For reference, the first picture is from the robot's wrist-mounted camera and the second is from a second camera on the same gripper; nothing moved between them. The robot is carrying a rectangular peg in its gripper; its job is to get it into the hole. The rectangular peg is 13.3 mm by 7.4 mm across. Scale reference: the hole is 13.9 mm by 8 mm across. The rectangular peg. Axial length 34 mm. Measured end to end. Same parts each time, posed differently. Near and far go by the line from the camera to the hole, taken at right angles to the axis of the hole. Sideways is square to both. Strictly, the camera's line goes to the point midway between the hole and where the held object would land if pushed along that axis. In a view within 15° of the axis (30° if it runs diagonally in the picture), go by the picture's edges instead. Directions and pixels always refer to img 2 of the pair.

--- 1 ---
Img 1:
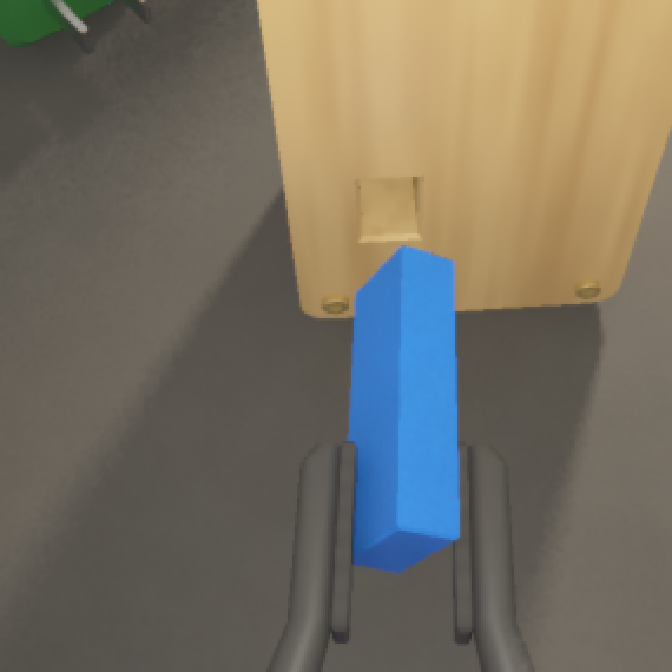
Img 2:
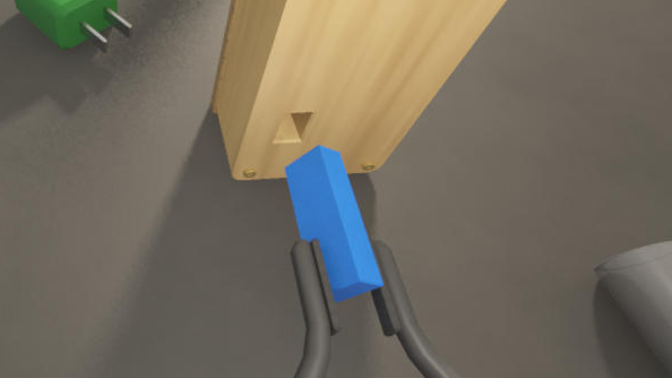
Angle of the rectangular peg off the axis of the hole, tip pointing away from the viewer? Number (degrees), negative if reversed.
2
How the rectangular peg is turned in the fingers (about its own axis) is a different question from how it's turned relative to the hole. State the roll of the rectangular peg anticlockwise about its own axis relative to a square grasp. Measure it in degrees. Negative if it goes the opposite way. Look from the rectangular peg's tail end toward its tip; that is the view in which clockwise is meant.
-28
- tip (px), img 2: x=311, y=159
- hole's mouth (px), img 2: x=293, y=128
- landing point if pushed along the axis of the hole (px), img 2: x=298, y=125
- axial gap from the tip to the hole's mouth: 11 mm

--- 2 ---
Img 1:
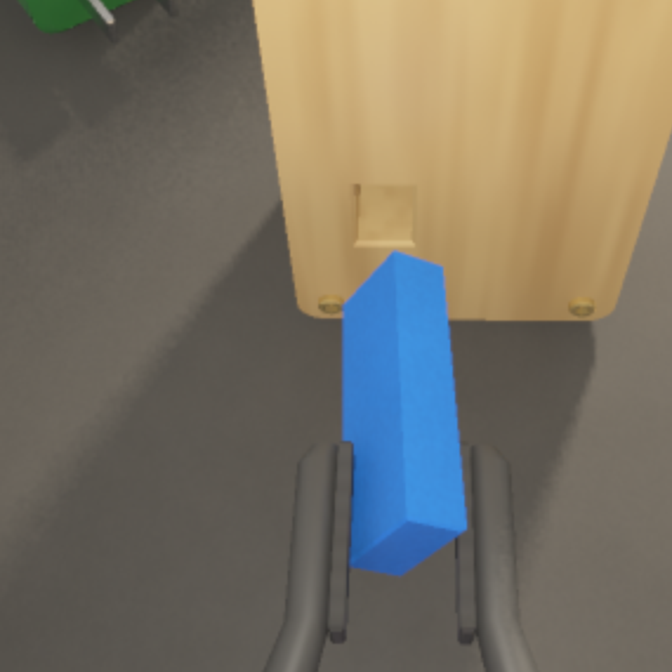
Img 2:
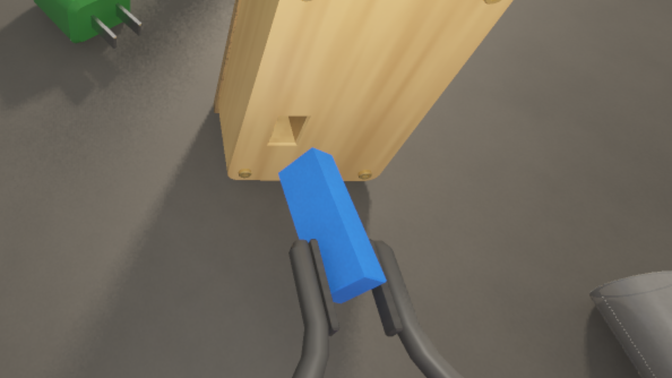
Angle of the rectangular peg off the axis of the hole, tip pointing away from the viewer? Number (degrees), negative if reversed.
3
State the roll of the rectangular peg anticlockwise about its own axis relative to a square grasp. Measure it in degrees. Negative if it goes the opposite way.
-31
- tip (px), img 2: x=304, y=163
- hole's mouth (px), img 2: x=288, y=131
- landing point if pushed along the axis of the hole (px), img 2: x=294, y=127
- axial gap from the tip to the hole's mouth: 12 mm

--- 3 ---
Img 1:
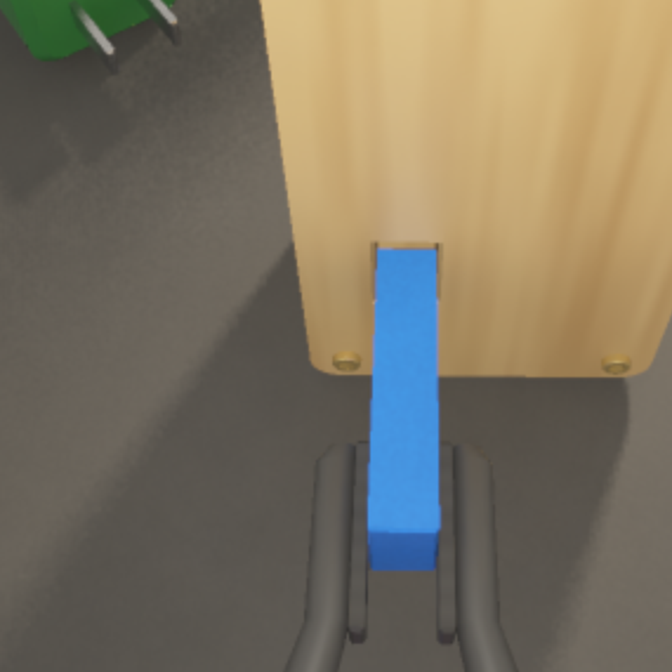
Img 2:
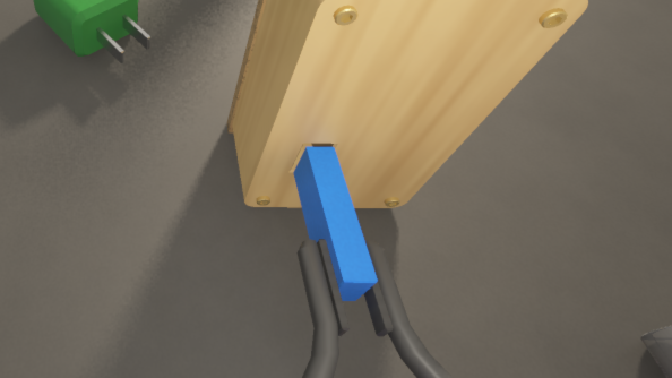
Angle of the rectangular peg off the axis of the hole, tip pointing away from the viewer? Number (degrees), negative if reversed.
0
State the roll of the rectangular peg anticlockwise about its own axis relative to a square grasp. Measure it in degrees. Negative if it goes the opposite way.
0
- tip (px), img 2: x=312, y=159
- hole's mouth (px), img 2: x=312, y=158
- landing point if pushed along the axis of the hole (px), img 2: x=312, y=158
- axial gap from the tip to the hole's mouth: 0 mm

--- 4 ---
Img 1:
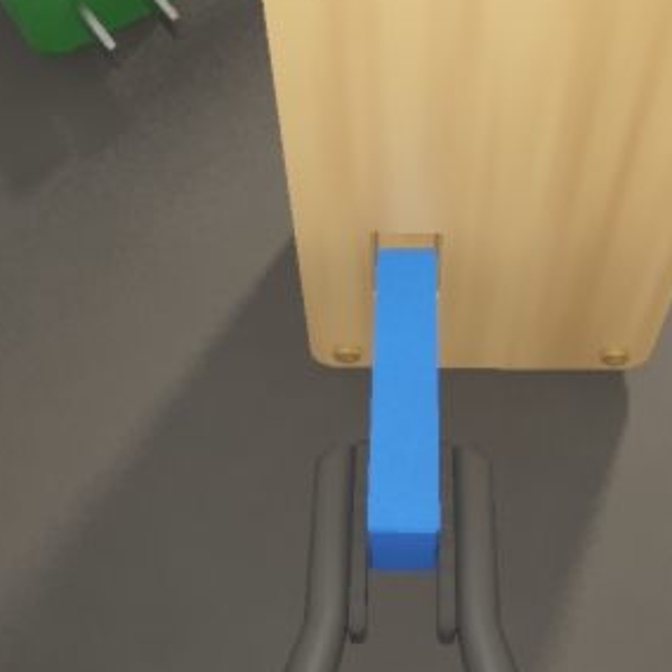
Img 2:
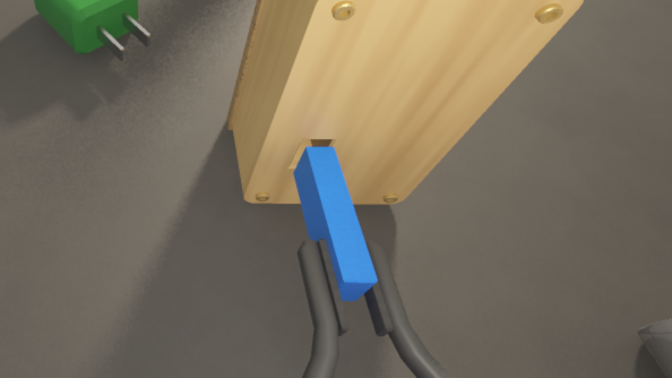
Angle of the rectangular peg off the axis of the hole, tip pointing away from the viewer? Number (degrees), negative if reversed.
0
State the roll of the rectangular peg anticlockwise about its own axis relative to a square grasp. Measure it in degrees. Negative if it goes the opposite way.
0
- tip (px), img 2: x=312, y=159
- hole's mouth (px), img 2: x=311, y=154
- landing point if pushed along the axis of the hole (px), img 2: x=311, y=154
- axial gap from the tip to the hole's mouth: 1 mm

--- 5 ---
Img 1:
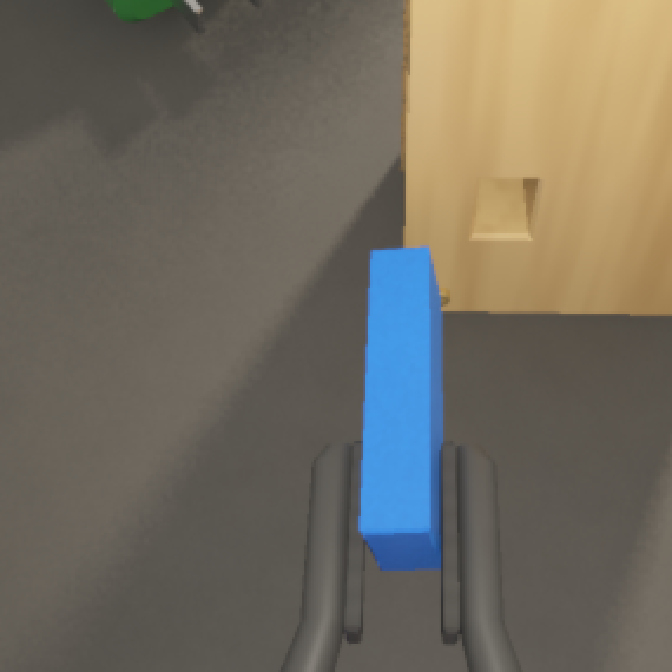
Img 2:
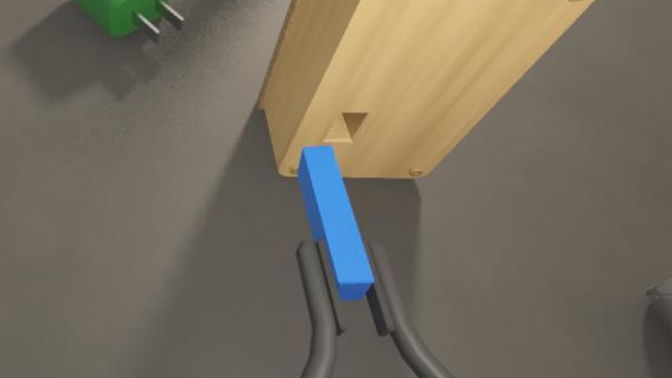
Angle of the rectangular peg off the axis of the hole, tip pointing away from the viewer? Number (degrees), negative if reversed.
0
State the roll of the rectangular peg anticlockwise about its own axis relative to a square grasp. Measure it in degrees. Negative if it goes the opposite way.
8
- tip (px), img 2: x=313, y=158
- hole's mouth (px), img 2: x=346, y=127
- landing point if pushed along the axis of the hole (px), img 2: x=302, y=121
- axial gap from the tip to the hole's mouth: 12 mm
